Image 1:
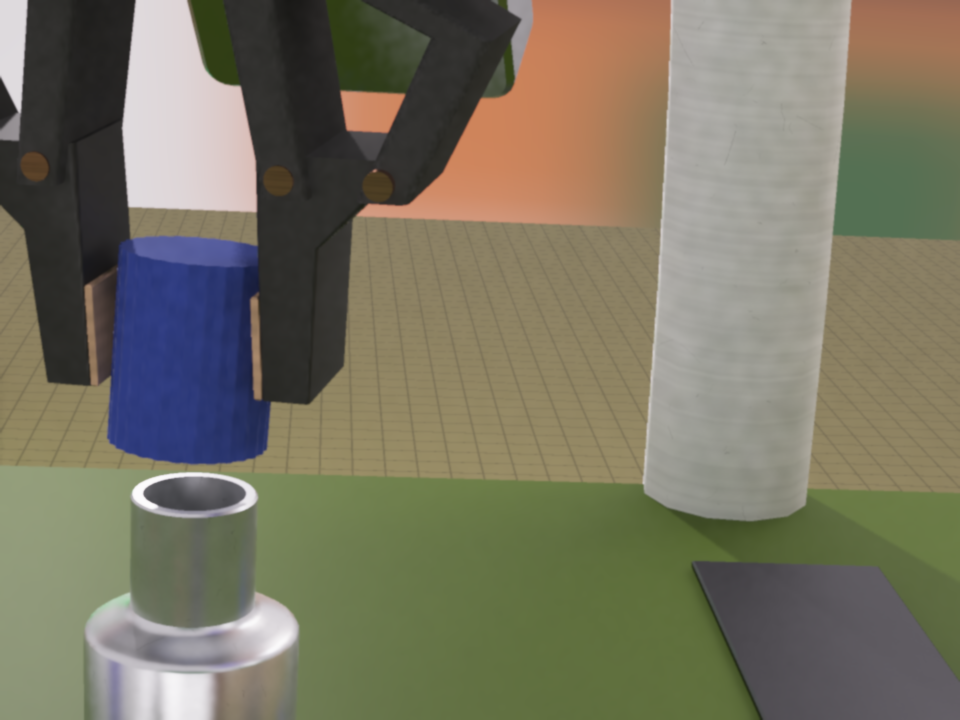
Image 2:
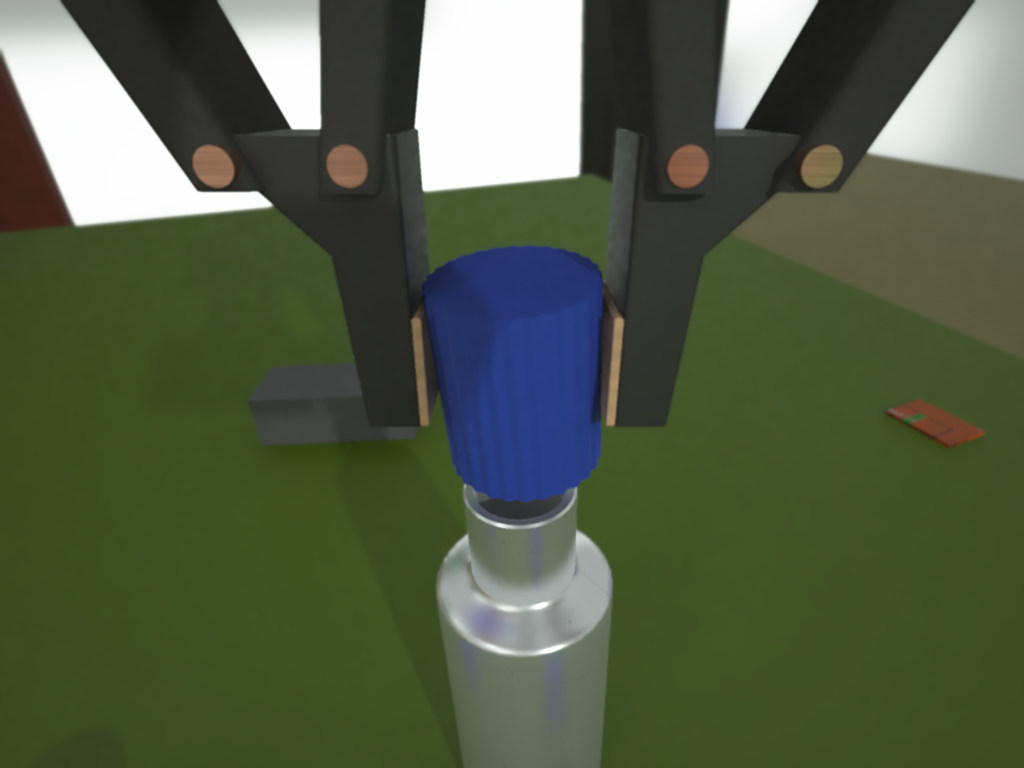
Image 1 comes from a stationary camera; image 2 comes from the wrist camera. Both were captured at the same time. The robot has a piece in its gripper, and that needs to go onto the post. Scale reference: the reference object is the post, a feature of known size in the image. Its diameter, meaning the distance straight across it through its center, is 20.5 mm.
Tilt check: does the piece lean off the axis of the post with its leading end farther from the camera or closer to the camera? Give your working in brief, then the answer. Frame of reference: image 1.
Leading end at [187, 441]
30 mm back along its center line: [201, 259]
If it were straight, that would be at [190, 260]
The difference has a component of 1.9 px farther from the camera
At about 1.4 px/mm, that's 1.9 / 1.4 = 1.4 mm
Its upper end leans asin(1.4 / 30) = 3° that way, so its leading end points closer to the camera
Final answer: closer
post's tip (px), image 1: [194, 493]
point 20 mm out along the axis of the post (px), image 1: [196, 375]
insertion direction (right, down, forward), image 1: [-0.06, 0.96, 0.27]
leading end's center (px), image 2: [525, 448]
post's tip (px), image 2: [519, 486]
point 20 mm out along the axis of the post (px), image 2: [515, 391]
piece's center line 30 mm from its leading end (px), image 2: [512, 287]
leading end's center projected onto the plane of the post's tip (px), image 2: [527, 486]
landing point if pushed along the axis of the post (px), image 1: [187, 491]
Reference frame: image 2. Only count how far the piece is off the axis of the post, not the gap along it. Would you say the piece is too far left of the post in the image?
No
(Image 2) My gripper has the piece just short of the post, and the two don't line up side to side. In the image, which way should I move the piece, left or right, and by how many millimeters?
Left, 1.3 mm
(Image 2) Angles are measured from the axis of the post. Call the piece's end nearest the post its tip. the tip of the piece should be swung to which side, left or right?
left
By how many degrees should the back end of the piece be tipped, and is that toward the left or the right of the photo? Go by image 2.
2°, toward the right.
